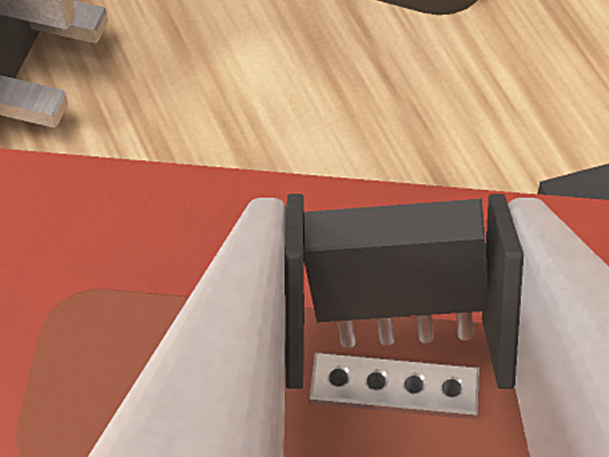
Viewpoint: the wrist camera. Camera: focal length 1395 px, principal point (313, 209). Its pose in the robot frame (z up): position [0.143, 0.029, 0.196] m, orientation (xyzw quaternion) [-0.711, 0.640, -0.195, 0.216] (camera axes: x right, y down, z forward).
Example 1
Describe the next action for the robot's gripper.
Swing the gripped plug's tail end 7.8° right and 5.1° closer to the camera, pivoting on its leading end. Turn it 6.0° clockwise, as seen from its tail end. Shift the gripped plug 0.9 mm left and 2.1 mm closer to the camera. Then guide it straight in.
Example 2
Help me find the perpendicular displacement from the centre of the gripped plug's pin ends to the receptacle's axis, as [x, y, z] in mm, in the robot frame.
[-2.1, 0.9, 0.0]
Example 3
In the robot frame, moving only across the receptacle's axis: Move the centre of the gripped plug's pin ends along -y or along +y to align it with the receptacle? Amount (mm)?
0.9 mm +y
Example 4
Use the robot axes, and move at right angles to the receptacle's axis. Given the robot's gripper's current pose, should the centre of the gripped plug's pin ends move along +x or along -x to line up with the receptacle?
-x
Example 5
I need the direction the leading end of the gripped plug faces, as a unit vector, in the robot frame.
[-0.09, -0.13, -0.99]
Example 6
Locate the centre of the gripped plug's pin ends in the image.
(406, 337)
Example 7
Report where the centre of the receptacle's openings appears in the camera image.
(395, 381)
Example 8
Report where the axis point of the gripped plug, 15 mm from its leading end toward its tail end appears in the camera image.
(397, 268)
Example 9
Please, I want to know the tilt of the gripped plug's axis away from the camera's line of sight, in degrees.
34.7
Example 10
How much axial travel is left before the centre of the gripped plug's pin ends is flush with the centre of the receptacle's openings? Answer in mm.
8.5 mm
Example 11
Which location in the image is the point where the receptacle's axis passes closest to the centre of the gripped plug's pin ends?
(398, 351)
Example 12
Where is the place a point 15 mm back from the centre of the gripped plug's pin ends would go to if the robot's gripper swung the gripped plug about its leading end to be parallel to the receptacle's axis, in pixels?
(413, 278)
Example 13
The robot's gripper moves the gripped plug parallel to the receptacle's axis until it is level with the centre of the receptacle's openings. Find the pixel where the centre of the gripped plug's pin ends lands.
(403, 368)
